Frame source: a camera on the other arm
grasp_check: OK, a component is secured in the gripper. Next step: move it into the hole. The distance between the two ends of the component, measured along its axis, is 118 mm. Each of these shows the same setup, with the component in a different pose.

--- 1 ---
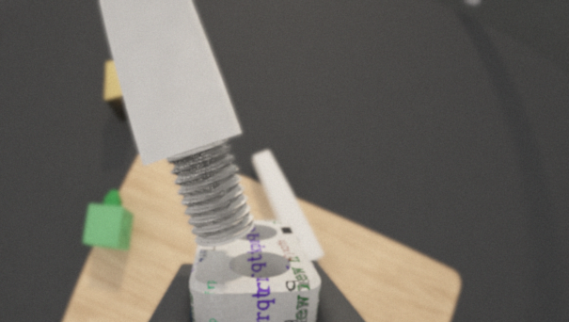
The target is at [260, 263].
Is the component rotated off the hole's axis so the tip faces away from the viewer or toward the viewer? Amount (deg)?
1° away

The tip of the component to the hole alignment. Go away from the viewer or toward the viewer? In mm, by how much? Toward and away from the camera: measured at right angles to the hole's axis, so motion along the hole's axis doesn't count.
3 mm away

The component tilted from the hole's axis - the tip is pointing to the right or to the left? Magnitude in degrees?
16° right

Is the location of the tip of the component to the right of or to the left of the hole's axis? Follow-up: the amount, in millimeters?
9 mm left

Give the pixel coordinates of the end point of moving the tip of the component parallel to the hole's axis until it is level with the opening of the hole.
[226, 268]

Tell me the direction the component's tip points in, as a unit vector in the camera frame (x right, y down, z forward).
[0.30, 0.90, 0.33]

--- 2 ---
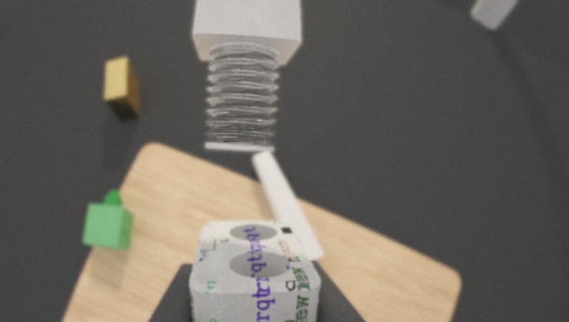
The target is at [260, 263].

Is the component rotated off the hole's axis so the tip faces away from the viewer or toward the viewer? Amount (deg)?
5° toward

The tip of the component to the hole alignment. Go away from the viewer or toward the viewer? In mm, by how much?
6 mm away

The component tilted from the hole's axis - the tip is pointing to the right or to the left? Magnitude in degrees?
4° left

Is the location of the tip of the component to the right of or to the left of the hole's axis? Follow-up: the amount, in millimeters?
5 mm left

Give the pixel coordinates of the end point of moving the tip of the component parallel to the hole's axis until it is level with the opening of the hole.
[240, 274]

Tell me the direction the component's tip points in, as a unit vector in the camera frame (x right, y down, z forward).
[-0.05, 0.97, 0.25]

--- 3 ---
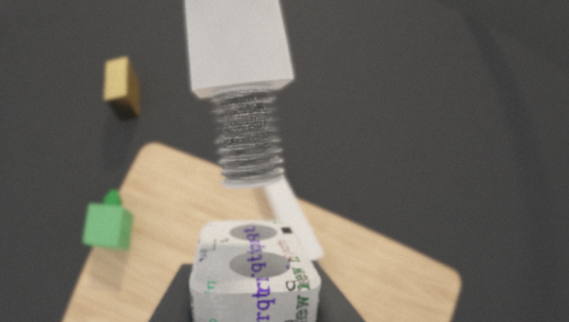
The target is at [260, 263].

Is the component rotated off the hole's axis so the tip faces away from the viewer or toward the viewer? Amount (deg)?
1° toward

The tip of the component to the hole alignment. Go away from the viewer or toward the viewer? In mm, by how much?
0 mm

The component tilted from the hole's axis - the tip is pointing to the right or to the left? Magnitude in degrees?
6° right

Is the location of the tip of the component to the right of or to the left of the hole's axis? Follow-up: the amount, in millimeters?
2 mm left

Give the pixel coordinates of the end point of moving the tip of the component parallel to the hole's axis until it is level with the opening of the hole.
[252, 264]

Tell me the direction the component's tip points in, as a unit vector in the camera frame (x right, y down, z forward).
[0.12, 0.94, 0.31]

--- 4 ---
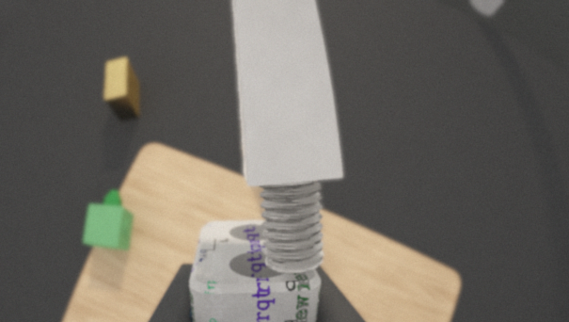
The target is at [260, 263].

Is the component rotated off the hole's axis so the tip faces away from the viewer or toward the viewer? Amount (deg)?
2° toward

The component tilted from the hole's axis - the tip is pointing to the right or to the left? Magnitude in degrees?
6° right

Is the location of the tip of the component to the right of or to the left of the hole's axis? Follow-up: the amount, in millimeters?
9 mm right

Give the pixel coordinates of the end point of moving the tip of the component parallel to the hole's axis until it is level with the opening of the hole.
[294, 264]

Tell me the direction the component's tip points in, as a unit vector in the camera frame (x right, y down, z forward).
[0.11, 0.95, 0.29]

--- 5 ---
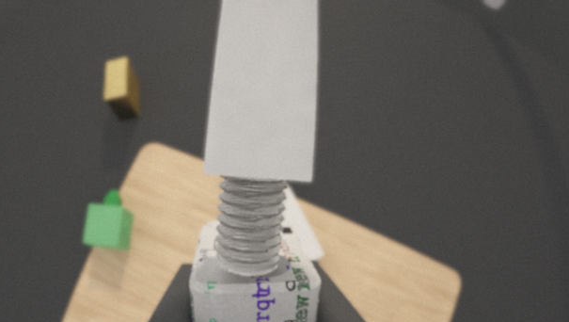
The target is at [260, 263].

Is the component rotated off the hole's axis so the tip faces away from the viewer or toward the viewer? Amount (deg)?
0°

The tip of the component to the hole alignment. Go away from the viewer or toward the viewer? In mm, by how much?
6 mm away

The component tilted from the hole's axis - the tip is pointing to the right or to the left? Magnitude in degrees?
5° left

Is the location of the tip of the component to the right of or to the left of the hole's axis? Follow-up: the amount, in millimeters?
3 mm left

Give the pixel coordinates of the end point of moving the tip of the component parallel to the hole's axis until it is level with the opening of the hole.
[246, 274]

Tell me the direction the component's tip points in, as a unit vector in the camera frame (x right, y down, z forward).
[-0.07, 0.94, 0.34]

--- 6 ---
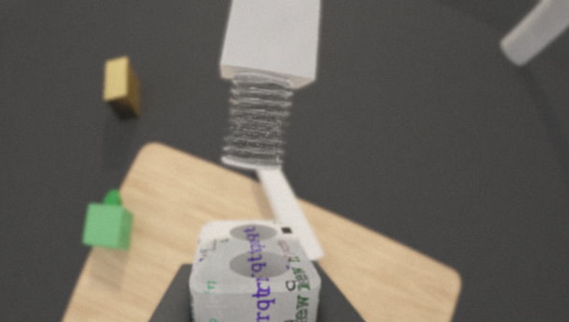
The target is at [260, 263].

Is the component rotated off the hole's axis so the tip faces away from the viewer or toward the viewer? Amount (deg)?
2° toward

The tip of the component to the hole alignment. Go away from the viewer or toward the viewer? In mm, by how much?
5 mm toward

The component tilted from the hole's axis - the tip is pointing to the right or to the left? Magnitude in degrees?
8° left

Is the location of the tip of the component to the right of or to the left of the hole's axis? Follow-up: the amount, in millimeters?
2 mm left

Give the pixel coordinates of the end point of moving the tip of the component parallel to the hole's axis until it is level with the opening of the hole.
[251, 256]

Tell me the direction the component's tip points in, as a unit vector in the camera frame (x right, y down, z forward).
[-0.13, 0.94, 0.31]
